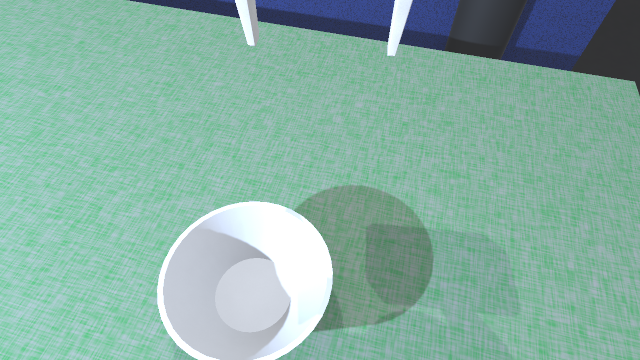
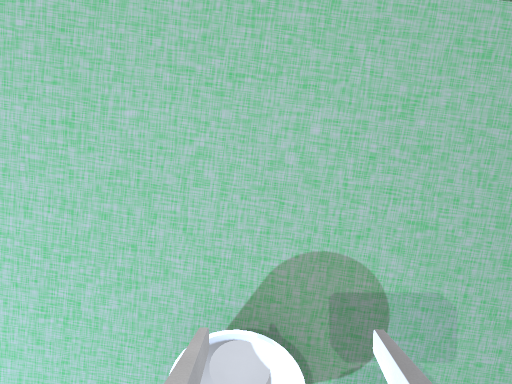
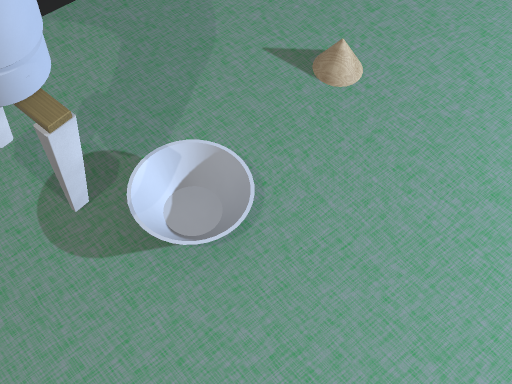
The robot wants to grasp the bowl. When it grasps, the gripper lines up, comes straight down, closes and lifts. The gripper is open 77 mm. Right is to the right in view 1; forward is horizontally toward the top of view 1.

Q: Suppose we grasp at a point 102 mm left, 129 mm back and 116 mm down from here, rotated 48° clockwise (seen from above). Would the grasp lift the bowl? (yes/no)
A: no
